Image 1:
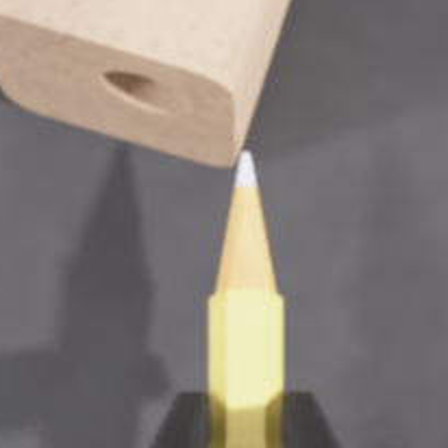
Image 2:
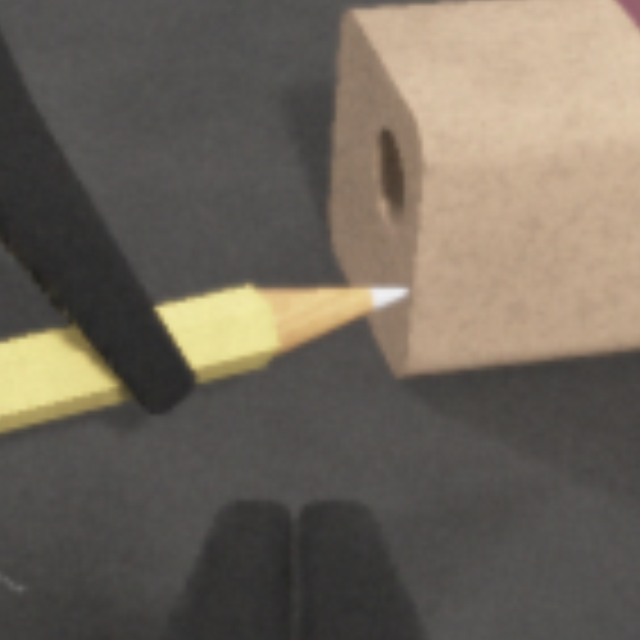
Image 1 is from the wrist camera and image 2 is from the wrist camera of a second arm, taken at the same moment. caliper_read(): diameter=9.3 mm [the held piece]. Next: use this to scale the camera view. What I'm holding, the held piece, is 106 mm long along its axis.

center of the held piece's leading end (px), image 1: (245, 153)
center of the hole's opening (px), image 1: (146, 94)
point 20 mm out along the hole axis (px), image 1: (97, 236)
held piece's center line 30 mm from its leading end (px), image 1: (245, 372)
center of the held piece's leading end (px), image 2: (403, 291)
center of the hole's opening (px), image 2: (389, 180)
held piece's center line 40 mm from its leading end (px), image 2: (101, 363)
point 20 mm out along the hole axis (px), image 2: (228, 195)
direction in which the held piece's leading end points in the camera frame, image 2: [0.84, -0.19, 0.50]
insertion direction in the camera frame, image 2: [0.97, -0.10, 0.23]
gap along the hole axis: 1.9 mm
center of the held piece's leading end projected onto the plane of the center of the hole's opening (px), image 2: (419, 289)
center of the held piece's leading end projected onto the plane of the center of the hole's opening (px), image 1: (249, 141)
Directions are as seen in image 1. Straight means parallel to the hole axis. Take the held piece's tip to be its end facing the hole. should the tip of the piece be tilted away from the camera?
no
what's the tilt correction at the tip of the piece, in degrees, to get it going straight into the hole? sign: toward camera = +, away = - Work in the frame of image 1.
+7°
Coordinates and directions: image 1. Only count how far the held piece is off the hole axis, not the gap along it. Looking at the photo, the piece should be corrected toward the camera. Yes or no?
Yes
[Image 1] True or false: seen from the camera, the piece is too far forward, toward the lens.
False
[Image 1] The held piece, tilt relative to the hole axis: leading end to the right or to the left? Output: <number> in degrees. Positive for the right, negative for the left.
-16
